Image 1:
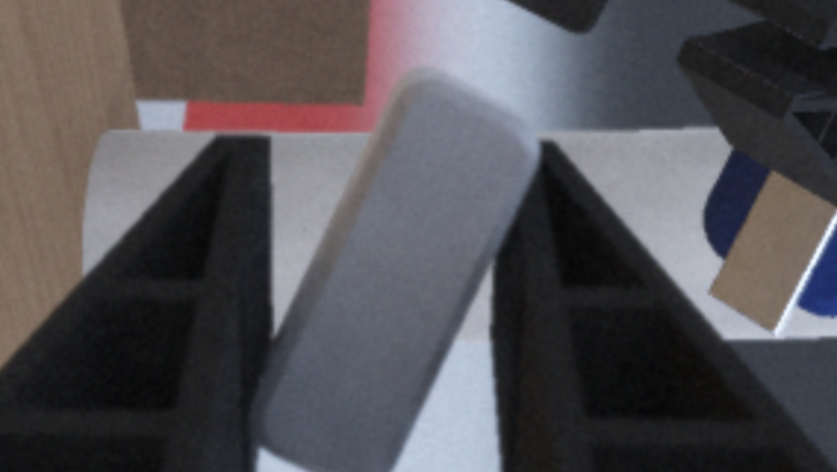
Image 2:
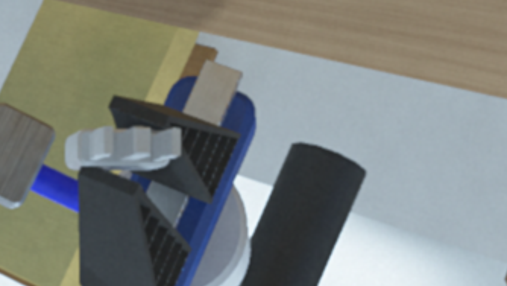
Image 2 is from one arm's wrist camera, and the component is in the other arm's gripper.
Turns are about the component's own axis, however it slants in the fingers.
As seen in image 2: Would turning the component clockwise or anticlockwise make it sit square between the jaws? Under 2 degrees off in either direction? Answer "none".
clockwise
